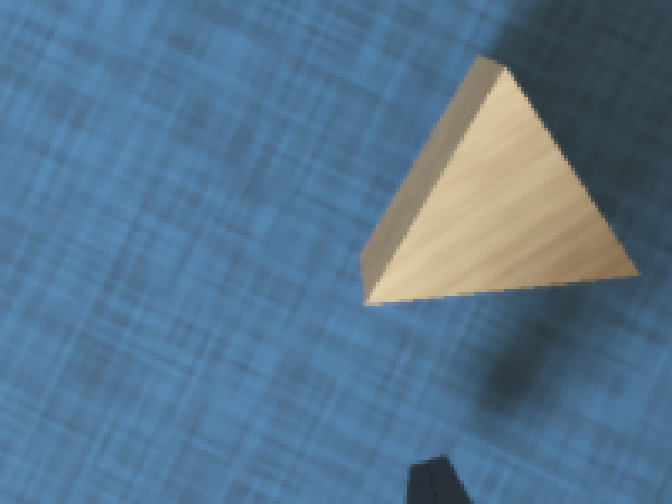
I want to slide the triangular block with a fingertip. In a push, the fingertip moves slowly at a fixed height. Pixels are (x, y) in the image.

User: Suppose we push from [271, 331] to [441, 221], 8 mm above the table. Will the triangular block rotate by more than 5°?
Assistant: No
